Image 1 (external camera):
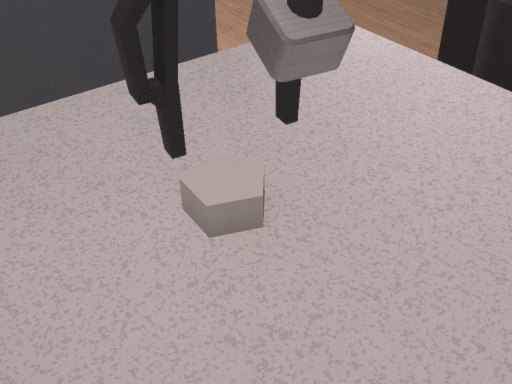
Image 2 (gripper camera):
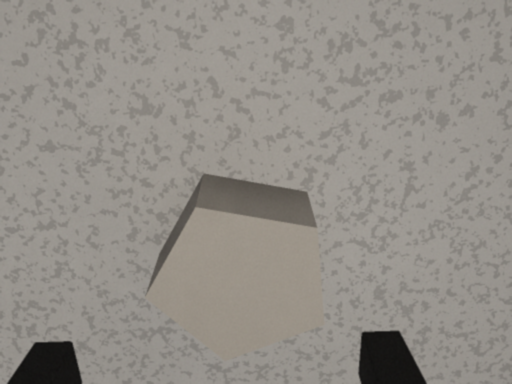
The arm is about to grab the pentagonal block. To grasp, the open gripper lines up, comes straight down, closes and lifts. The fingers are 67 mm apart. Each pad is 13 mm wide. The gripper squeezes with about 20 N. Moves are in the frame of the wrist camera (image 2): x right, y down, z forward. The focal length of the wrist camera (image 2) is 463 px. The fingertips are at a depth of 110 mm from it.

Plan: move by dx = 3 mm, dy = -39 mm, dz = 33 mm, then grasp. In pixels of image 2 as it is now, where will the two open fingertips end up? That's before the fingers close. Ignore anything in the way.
[129, 197] and [346, 190]

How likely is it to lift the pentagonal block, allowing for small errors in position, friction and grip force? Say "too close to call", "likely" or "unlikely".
too close to call
